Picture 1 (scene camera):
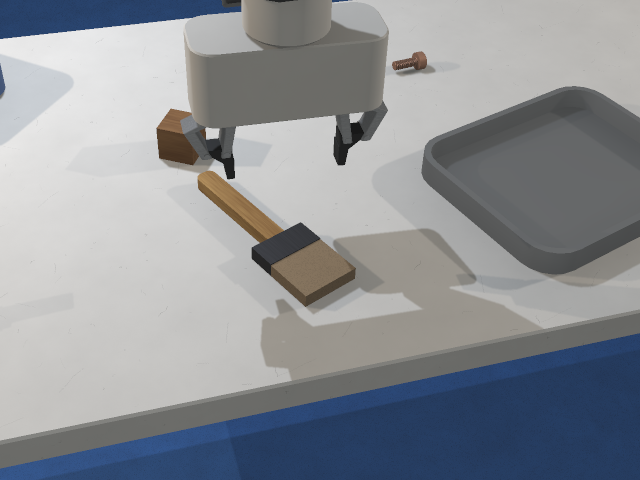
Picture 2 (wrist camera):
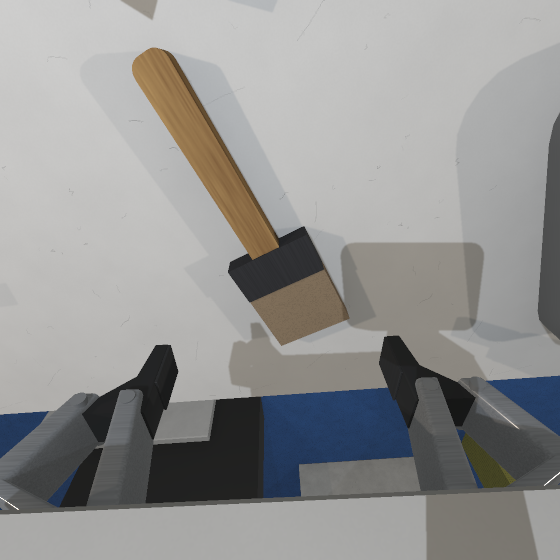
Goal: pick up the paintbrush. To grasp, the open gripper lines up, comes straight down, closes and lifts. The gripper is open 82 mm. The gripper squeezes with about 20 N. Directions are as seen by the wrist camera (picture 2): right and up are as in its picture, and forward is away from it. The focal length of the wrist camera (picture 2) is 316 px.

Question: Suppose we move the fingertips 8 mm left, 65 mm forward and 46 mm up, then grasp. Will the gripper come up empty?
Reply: No.

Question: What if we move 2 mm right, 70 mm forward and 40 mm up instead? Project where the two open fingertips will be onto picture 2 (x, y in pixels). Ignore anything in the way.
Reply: (216, 264) and (349, 260)

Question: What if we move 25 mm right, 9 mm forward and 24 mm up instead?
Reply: (241, 295) and (433, 288)

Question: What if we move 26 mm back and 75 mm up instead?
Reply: (148, 138) and (406, 131)

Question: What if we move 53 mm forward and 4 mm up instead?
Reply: (206, 328) and (351, 322)

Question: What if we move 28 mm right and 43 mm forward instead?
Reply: (253, 338) and (407, 332)

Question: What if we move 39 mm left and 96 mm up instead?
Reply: (76, 116) and (284, 110)

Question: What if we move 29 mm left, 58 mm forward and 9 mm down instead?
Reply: (158, 348) and (299, 342)

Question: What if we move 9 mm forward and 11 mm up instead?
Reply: (181, 326) and (374, 318)
